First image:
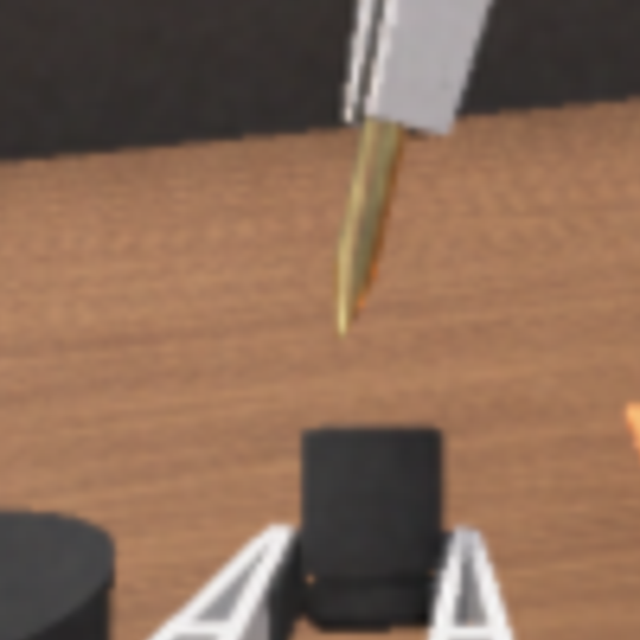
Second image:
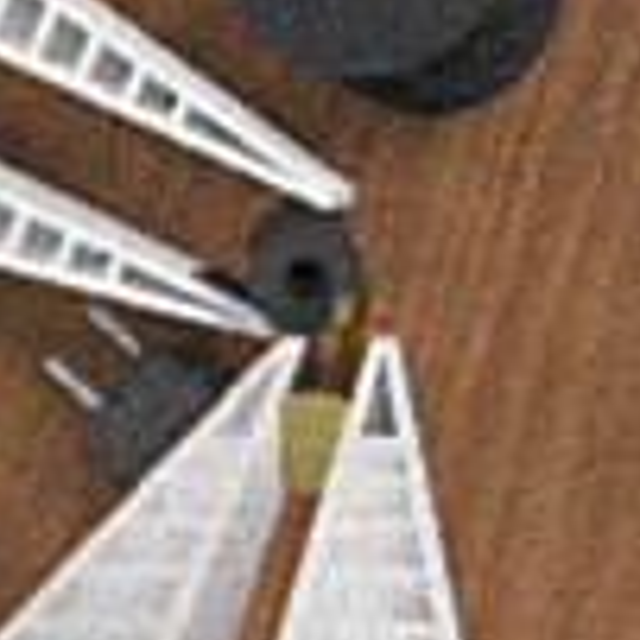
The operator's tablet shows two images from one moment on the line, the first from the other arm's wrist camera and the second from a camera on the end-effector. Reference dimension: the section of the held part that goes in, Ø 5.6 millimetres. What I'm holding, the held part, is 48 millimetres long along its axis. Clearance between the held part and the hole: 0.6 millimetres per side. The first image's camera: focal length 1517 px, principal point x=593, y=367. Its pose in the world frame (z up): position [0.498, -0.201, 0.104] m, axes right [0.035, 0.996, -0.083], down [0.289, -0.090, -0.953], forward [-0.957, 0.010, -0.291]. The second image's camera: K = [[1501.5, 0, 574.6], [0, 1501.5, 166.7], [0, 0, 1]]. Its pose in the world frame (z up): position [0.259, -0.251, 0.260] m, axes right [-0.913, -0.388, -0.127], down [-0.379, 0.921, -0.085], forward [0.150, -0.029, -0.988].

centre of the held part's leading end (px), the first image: x=340, y=339
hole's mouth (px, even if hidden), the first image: x=372, y=430
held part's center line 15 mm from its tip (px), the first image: x=365, y=224
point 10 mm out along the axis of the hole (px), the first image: x=372, y=348
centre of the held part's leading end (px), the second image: x=367, y=282
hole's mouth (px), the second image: x=306, y=280
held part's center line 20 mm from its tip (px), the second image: x=348, y=340
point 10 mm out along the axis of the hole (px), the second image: x=310, y=295
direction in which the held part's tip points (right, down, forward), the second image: [-0.01, -0.30, 0.95]
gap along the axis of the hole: 12.1 mm
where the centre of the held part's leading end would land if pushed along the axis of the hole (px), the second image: x=359, y=265
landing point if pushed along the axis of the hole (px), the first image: x=340, y=434
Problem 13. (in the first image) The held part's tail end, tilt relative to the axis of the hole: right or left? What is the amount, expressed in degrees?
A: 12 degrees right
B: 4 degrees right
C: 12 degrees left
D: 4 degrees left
A
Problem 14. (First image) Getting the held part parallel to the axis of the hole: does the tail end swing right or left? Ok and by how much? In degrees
12 degrees left
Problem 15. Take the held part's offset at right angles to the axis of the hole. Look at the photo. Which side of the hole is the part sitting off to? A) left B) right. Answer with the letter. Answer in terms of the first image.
A
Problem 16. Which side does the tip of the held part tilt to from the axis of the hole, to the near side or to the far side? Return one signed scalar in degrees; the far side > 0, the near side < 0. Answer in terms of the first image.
9
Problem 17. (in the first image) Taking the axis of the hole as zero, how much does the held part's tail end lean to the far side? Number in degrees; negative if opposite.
-9
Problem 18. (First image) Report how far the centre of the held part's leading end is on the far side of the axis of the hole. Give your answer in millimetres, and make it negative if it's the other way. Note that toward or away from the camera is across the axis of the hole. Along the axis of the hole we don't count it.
7.0
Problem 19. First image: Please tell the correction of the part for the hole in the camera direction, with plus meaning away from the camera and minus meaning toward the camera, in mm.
-7.0 mm
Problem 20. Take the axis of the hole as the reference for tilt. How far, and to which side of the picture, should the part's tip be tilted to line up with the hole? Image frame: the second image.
12° to the left
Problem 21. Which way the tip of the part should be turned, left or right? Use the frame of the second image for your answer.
It should be turned to the left.
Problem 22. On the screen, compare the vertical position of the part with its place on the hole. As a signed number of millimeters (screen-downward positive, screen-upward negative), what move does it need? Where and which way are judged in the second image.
+1.9 mm
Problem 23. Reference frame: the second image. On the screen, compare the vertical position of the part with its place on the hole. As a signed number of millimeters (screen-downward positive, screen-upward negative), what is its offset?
-1.9 mm
